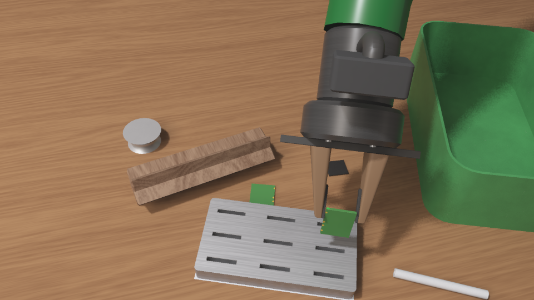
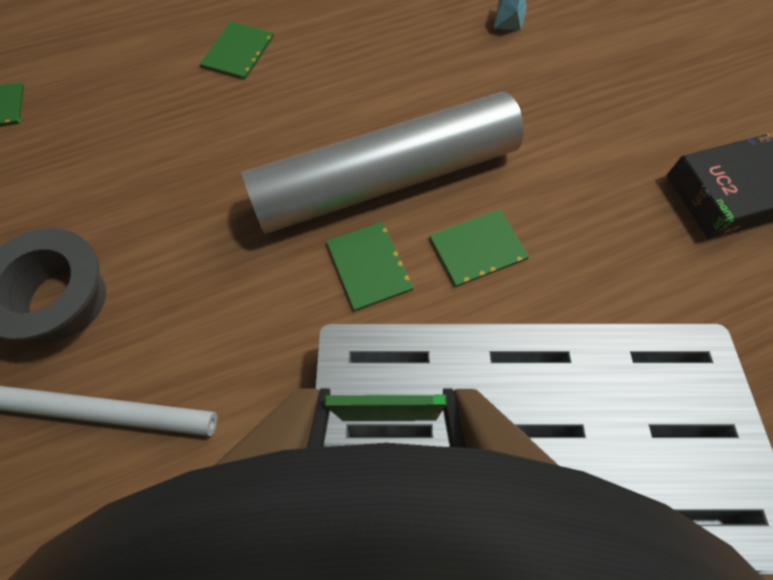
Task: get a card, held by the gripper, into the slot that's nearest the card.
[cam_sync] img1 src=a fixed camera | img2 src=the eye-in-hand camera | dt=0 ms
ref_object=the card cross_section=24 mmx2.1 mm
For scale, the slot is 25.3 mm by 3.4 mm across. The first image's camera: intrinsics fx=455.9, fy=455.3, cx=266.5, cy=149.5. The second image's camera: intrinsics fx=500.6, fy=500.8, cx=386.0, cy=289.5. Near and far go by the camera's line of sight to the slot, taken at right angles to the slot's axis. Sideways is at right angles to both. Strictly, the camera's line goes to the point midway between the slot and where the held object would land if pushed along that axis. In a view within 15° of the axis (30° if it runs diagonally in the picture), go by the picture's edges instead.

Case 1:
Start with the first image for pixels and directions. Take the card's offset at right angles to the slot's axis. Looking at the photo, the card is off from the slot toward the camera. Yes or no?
No
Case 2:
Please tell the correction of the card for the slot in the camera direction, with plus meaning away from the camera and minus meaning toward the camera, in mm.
-2.0 mm
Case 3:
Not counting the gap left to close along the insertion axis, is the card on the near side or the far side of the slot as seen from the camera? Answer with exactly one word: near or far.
far
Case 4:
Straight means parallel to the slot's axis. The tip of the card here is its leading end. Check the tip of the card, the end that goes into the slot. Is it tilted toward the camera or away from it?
Toward the camera
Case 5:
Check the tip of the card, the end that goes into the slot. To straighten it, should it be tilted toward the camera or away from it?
Away from it
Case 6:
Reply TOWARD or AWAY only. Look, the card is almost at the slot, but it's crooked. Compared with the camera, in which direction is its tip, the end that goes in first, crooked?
TOWARD
